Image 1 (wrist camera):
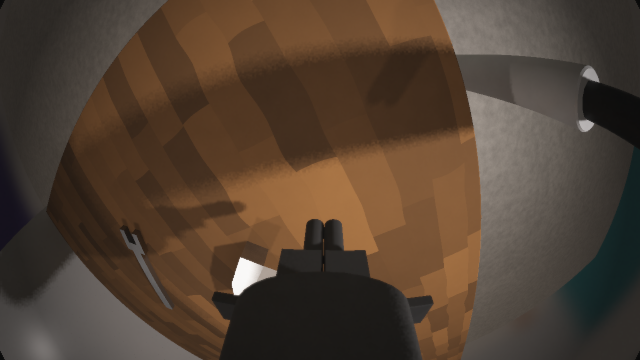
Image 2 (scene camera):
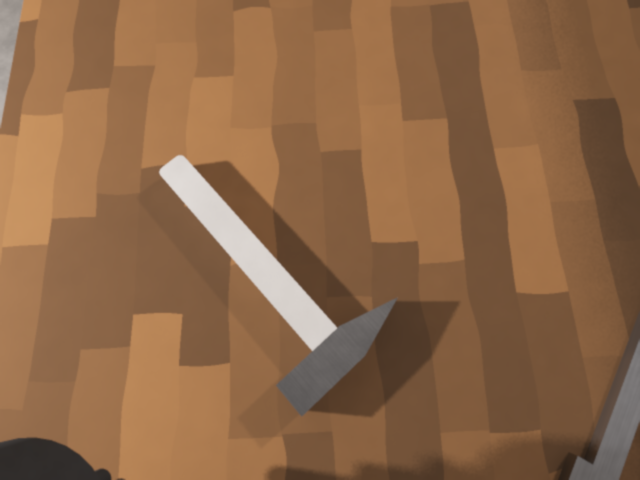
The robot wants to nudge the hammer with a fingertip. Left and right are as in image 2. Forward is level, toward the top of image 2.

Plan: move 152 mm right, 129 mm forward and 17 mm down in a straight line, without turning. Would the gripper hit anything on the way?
No.
